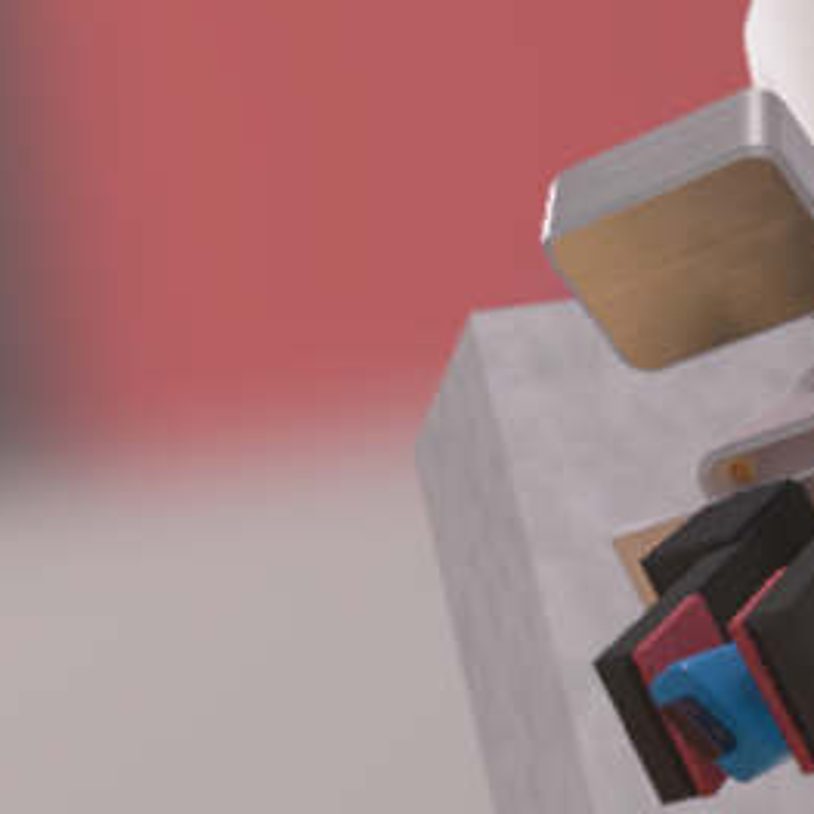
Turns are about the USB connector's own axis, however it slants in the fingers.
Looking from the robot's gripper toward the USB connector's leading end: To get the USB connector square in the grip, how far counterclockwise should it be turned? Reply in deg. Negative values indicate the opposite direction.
+24.3

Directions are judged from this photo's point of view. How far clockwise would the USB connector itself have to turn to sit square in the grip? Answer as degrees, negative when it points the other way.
+24.3

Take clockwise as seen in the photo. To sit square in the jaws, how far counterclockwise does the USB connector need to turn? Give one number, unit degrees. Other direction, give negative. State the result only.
-24.3
